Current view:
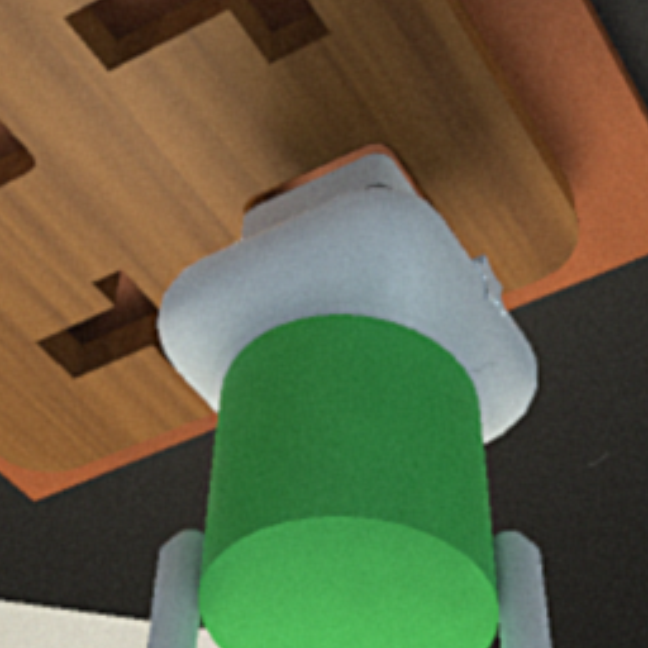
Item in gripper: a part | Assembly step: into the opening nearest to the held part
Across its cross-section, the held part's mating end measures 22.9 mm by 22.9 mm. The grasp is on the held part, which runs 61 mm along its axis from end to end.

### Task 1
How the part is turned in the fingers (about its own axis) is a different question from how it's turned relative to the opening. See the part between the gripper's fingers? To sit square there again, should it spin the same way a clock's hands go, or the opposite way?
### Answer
It should spin the same way as a clock's hands, by 31°.
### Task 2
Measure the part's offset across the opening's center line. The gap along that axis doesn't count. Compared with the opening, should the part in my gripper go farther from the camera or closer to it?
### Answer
It should go farther from the camera.
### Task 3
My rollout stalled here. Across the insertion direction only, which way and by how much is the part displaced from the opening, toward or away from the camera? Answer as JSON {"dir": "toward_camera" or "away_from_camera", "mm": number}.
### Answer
{"dir": "toward_camera", "mm": 8}
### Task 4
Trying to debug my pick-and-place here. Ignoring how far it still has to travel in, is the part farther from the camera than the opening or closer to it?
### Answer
Closer
